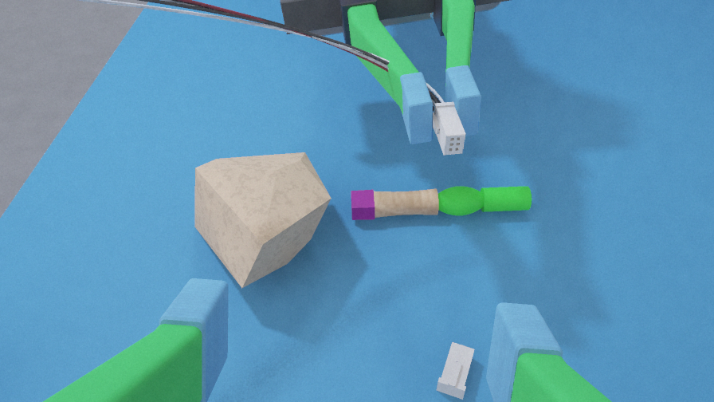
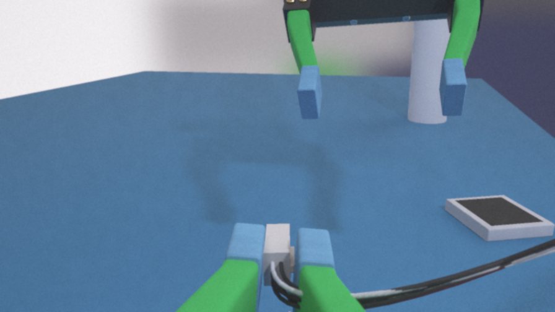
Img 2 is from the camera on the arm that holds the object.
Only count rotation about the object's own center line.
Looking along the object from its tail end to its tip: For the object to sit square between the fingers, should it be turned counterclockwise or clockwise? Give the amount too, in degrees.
6 degrees clockwise
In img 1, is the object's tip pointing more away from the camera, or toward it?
toward
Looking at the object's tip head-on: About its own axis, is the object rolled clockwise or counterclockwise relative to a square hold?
clockwise
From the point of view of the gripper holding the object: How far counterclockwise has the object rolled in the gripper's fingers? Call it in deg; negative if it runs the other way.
6
